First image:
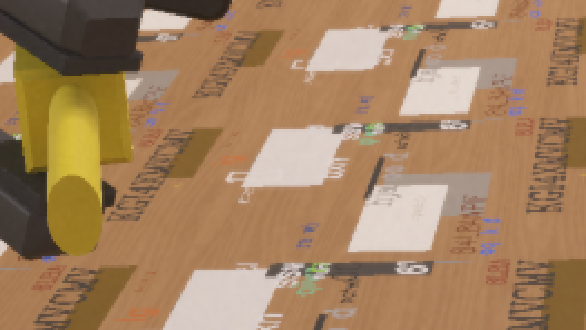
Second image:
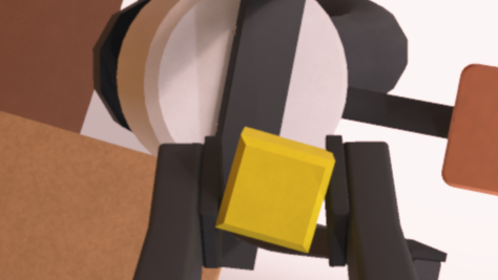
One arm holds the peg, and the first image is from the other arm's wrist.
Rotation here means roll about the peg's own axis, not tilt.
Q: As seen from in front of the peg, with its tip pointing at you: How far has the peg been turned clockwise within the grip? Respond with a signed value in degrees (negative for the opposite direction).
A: -16
